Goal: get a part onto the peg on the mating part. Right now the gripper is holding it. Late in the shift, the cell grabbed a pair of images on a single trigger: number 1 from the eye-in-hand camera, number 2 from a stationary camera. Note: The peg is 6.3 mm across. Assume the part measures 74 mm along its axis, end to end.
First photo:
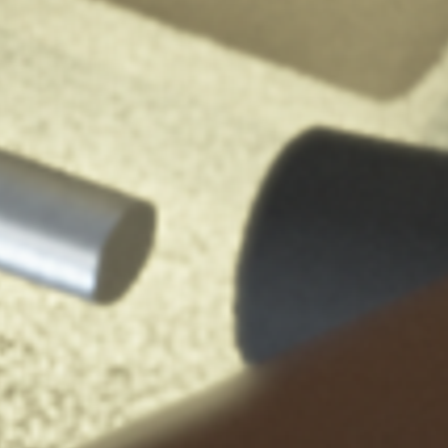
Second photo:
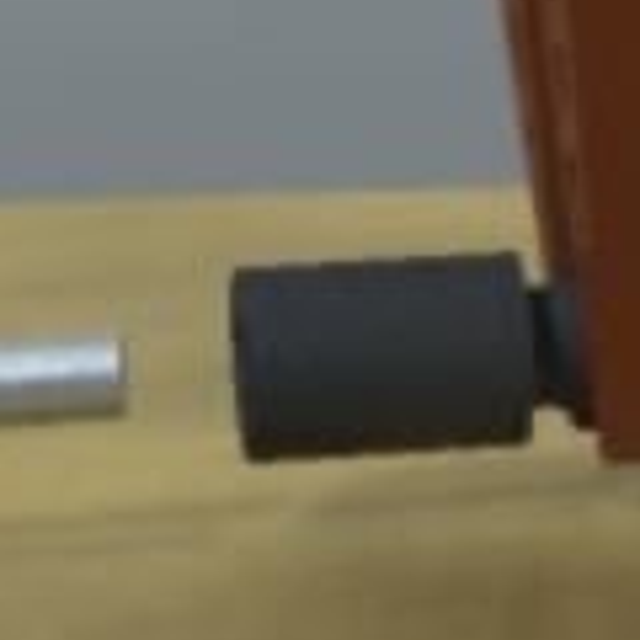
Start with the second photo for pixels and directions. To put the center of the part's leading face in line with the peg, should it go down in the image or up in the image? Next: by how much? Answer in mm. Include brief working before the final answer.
Leading end at [239, 366], peg at [123, 376]
Gap along the axis ≈ 8.3 mm
Pushed straight on, it lands at [127, 375]
Its miss has a component of 0.9 px up in the image
Scale that way ≈ 13.73 px/mm
Offset = 0.9 / 13.73 = 0.1 mm
So: down, 0.1 mm
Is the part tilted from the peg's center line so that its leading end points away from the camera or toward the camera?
toward
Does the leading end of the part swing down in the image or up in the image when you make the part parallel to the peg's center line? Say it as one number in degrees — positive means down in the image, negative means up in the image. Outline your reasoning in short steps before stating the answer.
Leading end at [239, 366]
20 mm back along its center line: [508, 349]
If it were straight, that would be at [510, 345]
The difference has a component of 3.8 px down in the image
At about 13.66 px/mm, that's 3.8 / 13.66 = 0.3 mm
Its rear end leans asin(0.3 / 20) = 1° that way, so its leading end points up in the image
So: 1
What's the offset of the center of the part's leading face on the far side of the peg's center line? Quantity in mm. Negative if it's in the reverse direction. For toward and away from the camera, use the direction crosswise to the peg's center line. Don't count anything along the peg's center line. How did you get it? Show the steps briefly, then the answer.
The second photo: leading end at [239, 366], peg at [123, 376]
The first photo: leading end at [290, 253], peg at [126, 253]
Let g be the gap along the axis, d the offset away from the second photo's camera, and s the offset downward in the second photo
s ≈ -0.1 mm
In the second photo it looks 8.6 mm out along the axis: 0.99 g + 0.1 d = 8.6
In the first photo it looks -2.9 mm across the axis (down is positive): -0.9 d - 0.43 s = -2.9
Solving: g = 8.4 mm, d = 3.3 mm
So: 3.3
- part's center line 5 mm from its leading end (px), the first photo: [384, 270]
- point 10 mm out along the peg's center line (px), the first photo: [308, 317]
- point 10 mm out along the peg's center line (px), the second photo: [259, 365]
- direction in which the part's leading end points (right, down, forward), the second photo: [-0.99, 0.08, -0.12]
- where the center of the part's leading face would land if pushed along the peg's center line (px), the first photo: [138, 199]
